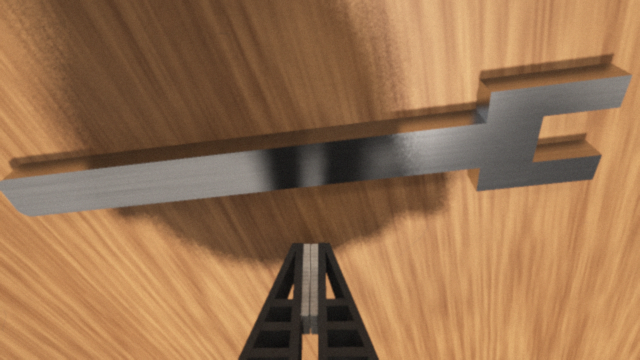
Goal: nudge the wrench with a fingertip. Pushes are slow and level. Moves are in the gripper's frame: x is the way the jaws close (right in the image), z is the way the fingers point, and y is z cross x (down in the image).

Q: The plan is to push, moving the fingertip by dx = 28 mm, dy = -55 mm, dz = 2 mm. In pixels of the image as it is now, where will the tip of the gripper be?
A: (421, 94)

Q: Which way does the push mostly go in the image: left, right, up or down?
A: up

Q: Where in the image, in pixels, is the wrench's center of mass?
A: (318, 156)

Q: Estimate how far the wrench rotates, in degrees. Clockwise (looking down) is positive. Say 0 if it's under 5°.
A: -14

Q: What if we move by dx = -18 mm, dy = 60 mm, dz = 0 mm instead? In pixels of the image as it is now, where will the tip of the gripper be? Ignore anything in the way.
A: (274, 346)
